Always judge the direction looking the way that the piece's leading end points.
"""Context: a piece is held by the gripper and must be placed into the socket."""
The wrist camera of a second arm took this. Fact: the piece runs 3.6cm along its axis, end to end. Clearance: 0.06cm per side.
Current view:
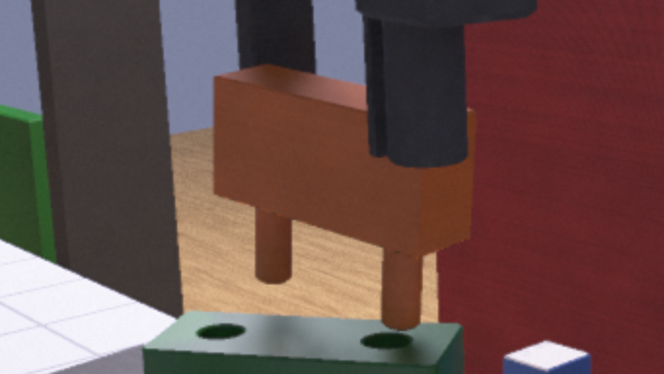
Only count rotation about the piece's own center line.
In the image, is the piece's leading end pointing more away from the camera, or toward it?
away
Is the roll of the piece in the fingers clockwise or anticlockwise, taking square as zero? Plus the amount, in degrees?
25° anticlockwise
